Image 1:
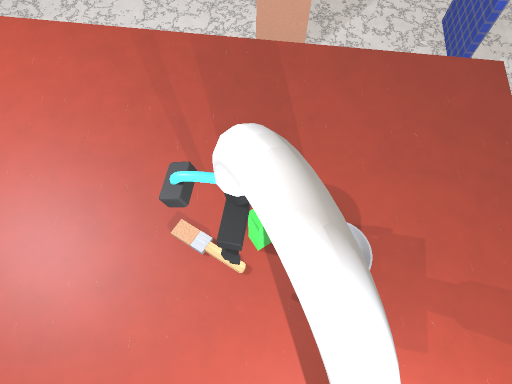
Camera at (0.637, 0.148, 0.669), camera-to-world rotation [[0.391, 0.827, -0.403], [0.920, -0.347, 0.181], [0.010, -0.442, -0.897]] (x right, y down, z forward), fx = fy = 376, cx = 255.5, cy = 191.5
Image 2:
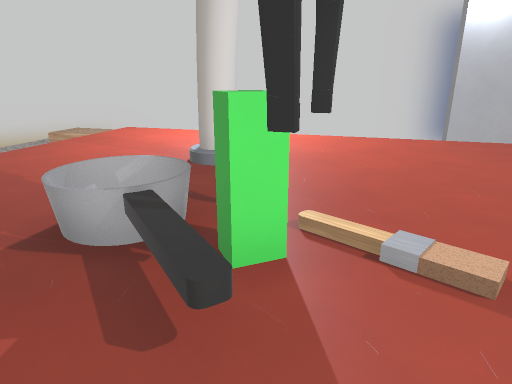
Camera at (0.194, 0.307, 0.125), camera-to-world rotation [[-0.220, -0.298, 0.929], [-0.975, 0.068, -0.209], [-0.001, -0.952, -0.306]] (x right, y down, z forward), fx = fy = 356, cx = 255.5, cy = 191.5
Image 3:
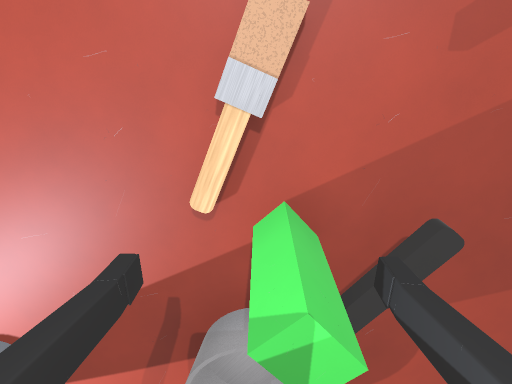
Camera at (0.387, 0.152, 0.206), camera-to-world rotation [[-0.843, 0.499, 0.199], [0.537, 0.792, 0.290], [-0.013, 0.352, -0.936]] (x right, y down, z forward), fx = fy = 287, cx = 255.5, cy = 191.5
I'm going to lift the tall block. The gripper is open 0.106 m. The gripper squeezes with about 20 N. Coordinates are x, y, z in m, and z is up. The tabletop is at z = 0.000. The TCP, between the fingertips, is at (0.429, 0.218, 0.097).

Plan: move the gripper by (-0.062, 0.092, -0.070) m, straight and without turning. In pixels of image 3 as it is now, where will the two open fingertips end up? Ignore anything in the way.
(325, 263) and (471, 265)

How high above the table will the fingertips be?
0.027 m

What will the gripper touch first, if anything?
The tall block

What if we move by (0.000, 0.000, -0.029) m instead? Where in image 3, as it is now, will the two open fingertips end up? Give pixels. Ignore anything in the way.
(161, 237) and (356, 239)

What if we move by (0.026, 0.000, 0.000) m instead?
(99, 292) and (325, 295)

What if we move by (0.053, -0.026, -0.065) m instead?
(94, 218) and (250, 219)
